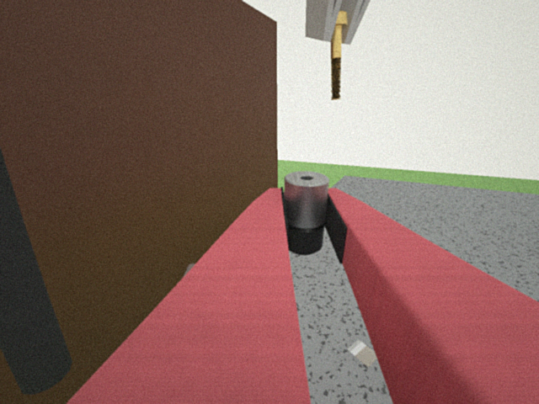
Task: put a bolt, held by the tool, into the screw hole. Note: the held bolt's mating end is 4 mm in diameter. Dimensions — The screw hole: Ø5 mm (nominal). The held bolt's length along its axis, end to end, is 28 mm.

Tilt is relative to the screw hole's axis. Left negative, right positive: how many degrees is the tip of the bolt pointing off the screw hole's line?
6°

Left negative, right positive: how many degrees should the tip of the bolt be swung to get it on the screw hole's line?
-6°

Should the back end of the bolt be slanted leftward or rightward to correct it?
It should be slanted rightward.

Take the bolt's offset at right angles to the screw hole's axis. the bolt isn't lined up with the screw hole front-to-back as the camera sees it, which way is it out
back, away from the camera

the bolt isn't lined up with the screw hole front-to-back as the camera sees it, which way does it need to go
forward, toward the camera

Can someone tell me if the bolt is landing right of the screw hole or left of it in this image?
It's landing right of it.

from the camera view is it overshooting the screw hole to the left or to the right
to the right

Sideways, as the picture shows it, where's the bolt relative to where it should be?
Too far right

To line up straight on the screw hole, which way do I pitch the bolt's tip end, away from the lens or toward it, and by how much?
Away from the lens, 5°
